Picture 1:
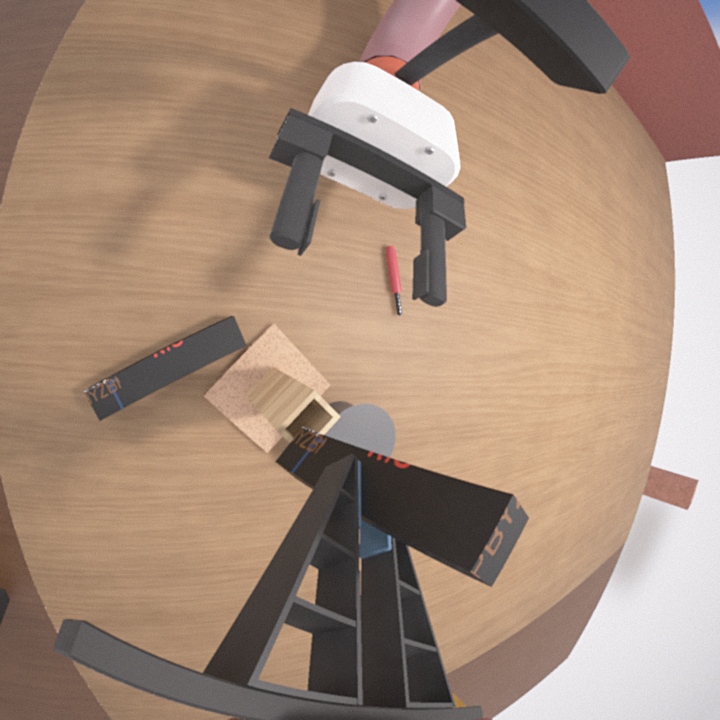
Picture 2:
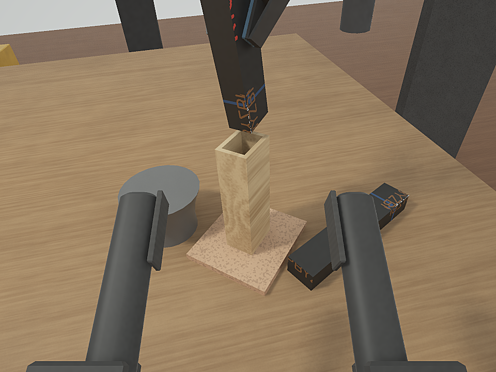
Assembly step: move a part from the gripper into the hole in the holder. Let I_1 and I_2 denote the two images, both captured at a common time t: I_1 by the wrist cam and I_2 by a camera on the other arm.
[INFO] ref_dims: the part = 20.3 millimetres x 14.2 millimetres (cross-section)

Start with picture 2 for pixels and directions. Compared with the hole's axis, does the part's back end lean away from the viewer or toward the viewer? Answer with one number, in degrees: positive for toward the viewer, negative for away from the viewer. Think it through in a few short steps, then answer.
If it were straight, the part would be seen about 62° from end-on
It's seen about 54° from end-on
Its back end leans 62 - 54 = 8° toward the viewer, so its leading end points away from the viewer
Answer: 8

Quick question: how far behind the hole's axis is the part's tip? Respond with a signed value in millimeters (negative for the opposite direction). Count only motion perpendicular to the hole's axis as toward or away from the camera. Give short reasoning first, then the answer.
Picture 2: leading end at [248, 119], hole at [242, 142]
Picture 1: leading end at [299, 453], hole at [309, 423]
Let g be the gap along the axis, d the offset away from picture 2's camera, and s the offset to the right in picture 2
s ≈ 4.2 mm
In picture 2 it looks 12.4 mm out along the axis: 0.85 g + 0.53 d - 0.01 s = 12.4
In picture 1 it looks 13.6 mm across the axis (down is positive): 0.88 d + 0.48 s = 13.6
Solving: g = 6.4 mm, d = 13.2 mm
Answer: 13.2

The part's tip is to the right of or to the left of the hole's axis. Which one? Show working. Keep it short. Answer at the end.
Leading end at [248, 119], hole at [242, 142]
Gap along the axis ≈ 6.5 mm
Pushed straight in, it lands at [249, 129]
Its miss has a component of 7.4 px to the right
Scale that way ≈ 1.76 px/mm
Offset = 7.4 / 1.76 = 4.2 mm
Answer: right
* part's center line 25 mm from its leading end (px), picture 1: [326, 467]
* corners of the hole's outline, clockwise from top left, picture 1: [314, 397], [333, 417], [304, 448], [284, 430]
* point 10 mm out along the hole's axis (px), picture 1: [316, 429]
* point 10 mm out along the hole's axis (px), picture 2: [241, 126]
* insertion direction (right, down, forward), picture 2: [0.05, 0.77, 0.63]
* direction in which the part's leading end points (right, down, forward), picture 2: [0.14, 0.67, 0.73]
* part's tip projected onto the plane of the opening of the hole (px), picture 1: [295, 448]

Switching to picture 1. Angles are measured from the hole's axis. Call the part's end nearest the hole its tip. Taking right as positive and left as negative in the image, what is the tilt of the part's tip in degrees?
-8°

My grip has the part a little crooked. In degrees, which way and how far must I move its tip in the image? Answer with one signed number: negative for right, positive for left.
-8°

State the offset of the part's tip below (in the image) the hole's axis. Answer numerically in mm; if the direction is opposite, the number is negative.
11.5
